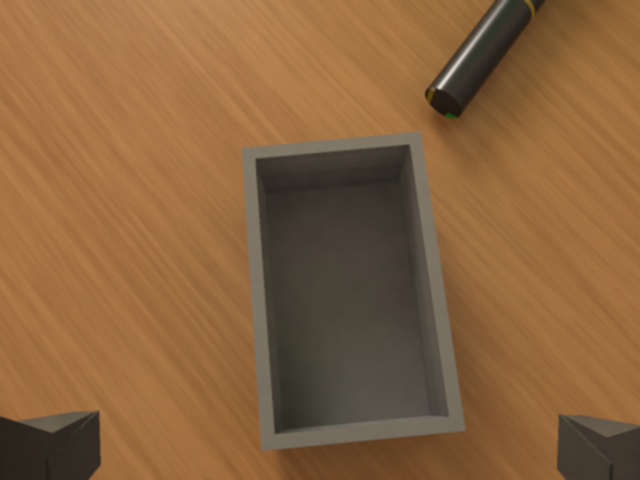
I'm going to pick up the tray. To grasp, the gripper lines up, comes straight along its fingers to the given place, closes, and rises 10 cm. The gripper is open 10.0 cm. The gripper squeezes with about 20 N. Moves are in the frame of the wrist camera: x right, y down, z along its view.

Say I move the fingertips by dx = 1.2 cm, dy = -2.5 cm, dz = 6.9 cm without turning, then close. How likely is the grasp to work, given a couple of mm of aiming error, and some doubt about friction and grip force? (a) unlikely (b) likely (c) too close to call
b
